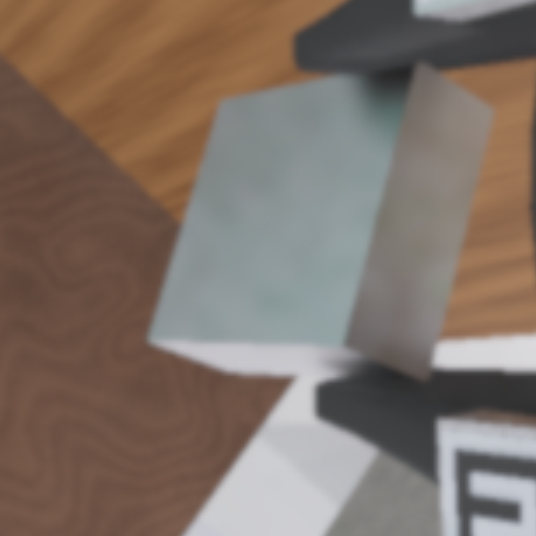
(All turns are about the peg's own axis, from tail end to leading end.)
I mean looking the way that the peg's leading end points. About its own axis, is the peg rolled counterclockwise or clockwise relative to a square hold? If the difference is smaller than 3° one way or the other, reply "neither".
clockwise
